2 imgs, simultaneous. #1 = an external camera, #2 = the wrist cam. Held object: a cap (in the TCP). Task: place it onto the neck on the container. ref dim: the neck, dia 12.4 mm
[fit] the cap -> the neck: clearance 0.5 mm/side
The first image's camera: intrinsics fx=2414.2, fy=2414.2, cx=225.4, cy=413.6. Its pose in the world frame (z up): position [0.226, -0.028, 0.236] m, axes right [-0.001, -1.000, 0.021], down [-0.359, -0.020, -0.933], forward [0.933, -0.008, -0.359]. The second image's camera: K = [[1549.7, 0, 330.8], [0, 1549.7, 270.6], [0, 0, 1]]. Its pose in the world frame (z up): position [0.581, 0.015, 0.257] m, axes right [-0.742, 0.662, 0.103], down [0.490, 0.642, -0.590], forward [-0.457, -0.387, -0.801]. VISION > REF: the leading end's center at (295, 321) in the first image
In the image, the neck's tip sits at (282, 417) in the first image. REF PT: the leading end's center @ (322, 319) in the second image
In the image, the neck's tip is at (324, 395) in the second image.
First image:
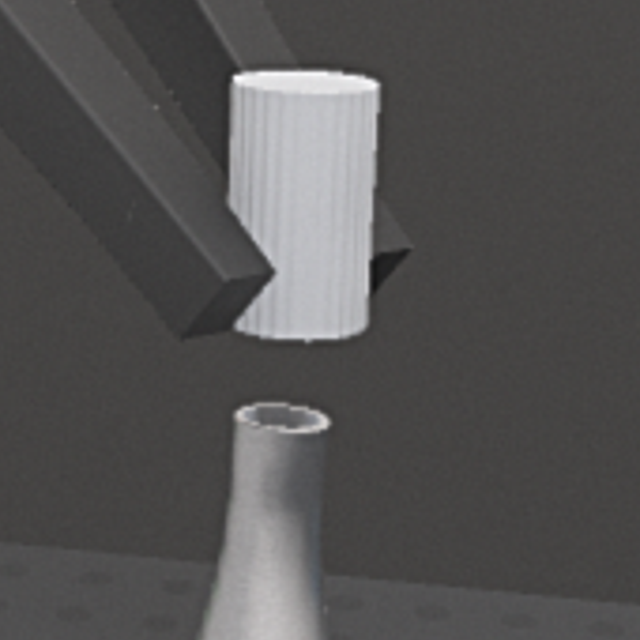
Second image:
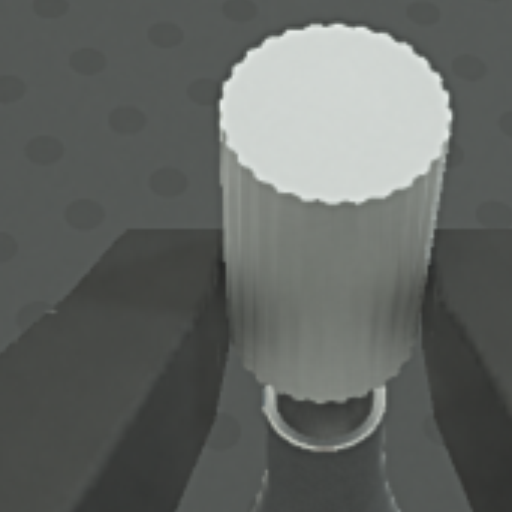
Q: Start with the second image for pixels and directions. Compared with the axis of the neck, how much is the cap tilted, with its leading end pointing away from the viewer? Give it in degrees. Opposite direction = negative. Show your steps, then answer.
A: If it were straight, the cap would be seen about 33° from end-on
It's seen about 32° from end-on
Its tail end leans 33 - 32 = 1° toward the viewer, so its leading end points away from the viewer
Answer: 1

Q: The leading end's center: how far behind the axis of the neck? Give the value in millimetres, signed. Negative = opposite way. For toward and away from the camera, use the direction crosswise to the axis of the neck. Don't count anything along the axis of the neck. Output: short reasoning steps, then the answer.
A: The second image: leading end at (322, 319), neck at (324, 395)
The first image: leading end at (295, 321), neck at (282, 417)
Let g be the gap along the axis, d the offset away from the second image's camera, and s the offset to the right in the second image
s ≈ -0.1 mm
In the second image it looks 7.2 mm out along the axis: 0.51 g + 0.86 d = 7.2
In the first image it looks 12.3 mm out along the axis: 0.96 g - 0.17 d - 0.21 s = 12.3
Solving: g = 12.9 mm, d = 0.7 mm
Answer: 0.7

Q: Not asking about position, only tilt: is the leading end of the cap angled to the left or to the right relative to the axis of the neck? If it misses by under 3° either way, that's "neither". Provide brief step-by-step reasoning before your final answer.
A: Leading end at (322, 319)
30 mm back along its center line: (335, 115)
If it were straight, that would be at (321, 109)
The difference has a component of 14.2 px to the right
At about 12.75 px/mm, that's 14.2 / 12.75 = 1.1 mm
Its tail end leans asin(1.1 / 30) = 2° that way, so its leading end points to the left
Answer: neither
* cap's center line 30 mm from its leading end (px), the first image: (305, 86)
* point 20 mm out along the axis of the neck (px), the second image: (323, 282)
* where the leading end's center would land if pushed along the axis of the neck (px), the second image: (323, 388)
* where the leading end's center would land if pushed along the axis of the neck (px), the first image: (287, 418)
